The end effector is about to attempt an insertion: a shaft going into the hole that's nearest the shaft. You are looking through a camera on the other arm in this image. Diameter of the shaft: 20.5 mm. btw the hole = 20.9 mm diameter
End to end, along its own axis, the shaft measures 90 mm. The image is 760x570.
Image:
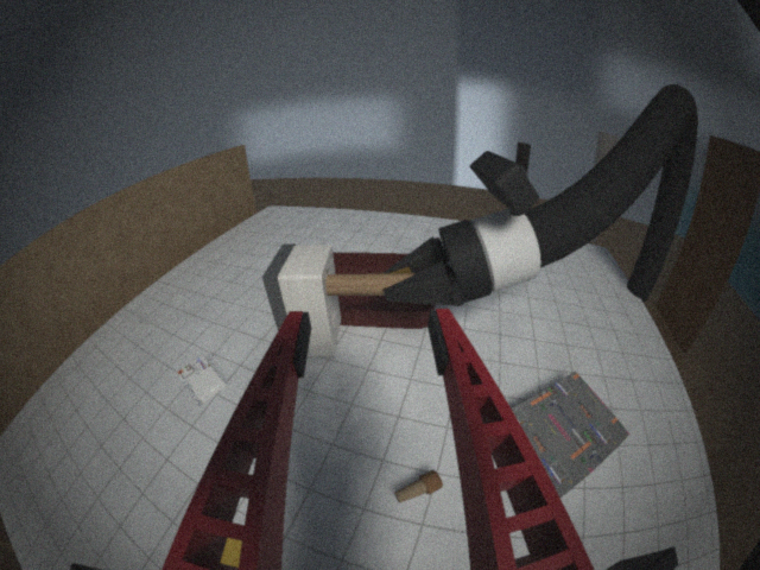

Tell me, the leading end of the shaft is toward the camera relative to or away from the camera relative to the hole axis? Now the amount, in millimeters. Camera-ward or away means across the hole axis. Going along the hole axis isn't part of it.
Can't tell exactly from this view: somewhere between 28.0 mm toward and 3.0 mm toward. A closer look or another angle would help.

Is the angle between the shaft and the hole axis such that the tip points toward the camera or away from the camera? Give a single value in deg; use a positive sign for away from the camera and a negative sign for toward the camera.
0

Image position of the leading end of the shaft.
(327, 285)

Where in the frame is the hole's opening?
(328, 279)

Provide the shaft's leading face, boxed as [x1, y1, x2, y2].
[325, 274, 329, 295]

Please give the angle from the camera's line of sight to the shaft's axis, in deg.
79°

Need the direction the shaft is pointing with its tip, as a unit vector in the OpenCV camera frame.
[-1.00, 0.01, 0.06]

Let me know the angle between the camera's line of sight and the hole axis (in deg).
79°

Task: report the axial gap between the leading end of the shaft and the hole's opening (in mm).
1.3 mm

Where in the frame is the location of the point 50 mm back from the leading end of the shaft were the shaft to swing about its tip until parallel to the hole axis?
(379, 284)

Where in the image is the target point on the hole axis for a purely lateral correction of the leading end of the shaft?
(329, 279)

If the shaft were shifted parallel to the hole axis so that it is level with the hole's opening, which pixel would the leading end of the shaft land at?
(326, 285)
